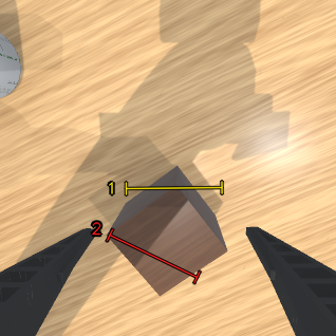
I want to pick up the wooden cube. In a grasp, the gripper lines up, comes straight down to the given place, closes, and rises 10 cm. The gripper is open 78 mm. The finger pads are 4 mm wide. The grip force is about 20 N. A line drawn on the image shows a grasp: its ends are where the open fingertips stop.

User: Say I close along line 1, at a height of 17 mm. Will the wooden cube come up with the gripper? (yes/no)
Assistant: no
